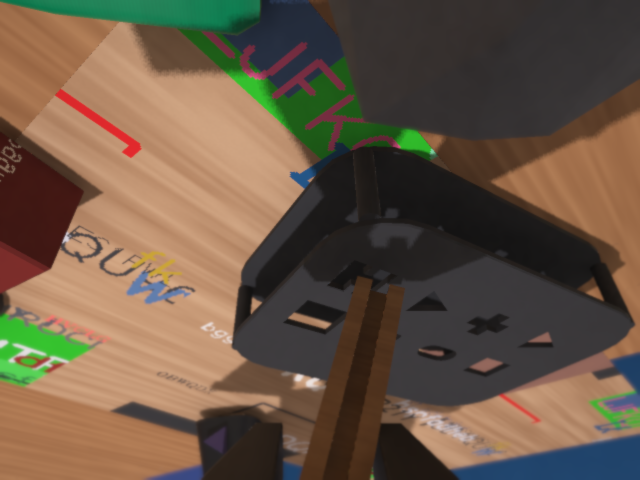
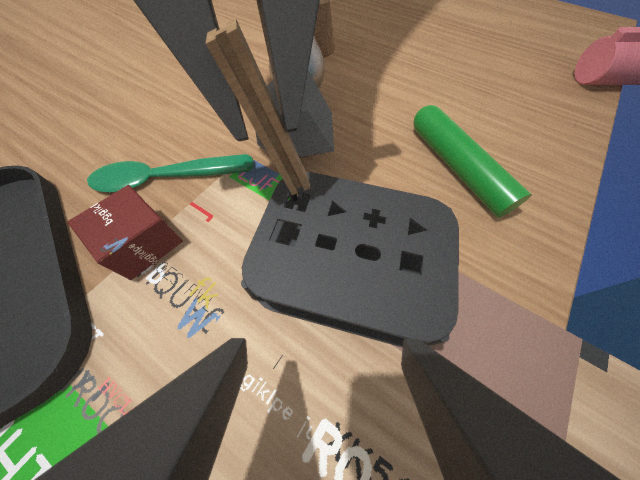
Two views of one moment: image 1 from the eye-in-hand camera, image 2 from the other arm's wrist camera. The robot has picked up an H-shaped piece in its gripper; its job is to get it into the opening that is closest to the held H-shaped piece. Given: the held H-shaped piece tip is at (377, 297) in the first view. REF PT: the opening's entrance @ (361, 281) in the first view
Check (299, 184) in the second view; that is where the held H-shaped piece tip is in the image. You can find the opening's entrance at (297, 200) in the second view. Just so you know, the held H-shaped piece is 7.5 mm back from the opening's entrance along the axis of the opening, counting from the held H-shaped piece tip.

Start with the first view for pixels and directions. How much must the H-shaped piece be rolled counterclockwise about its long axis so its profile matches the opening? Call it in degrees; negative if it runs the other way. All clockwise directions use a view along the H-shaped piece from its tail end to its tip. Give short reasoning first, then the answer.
Across its tip, its midline runs from (354, 291) to (400, 303)
Matched to the opening, that would run from (358, 285) to (395, 309)
So it's rolled about 28° counterclockwise
Answer: -28
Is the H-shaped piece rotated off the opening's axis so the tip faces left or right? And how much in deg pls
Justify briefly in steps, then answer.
Tip at (377, 297)
30 mm back along its center line: (348, 418)
If it were straight, that would be at (391, 434)
The difference has a component of 40.2 px left
At about 5.44 px/mm, that's 40.2 / 5.44 = 7.4 mm
Its tail end leans asin(7.4 / 30) = 14° that way, so its tip points right
Answer: 14° right
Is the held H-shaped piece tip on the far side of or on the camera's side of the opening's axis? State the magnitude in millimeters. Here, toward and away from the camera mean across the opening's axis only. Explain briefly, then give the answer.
The first view: tip at (377, 297), opening at (361, 281)
The second view: tip at (299, 184), opening at (297, 200)
Let g be the gap along the axis, d the offset away from the first view's camera, and s the offset to the right in the first view
s ≈ 3.4 mm
In the first view it looks 4.0 mm out along the axis: 0.83 g + 0.56 d - 0.01 s = 4.0
In the second view it looks 8.4 mm out along the axis: 0.6 g - 0.77 d + 0.23 s = 8.4
Solving: g = 7.6 mm, d = -4.0 mm
Answer: 4.0 mm to the camera's side
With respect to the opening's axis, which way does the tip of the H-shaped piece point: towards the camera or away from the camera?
Away
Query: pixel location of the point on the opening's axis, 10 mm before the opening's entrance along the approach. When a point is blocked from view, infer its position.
(364, 317)
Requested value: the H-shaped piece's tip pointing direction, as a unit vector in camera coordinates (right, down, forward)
[0.26, -0.65, 0.72]
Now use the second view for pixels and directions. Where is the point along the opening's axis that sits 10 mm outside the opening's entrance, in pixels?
(296, 189)
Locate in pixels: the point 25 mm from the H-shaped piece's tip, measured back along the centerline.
(281, 147)
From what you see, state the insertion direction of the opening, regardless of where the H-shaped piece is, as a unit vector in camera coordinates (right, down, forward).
[-0.01, 0.47, 0.88]
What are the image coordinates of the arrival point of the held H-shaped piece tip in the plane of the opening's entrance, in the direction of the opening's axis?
(300, 193)
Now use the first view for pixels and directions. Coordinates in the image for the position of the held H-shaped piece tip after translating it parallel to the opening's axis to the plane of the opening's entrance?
(374, 270)
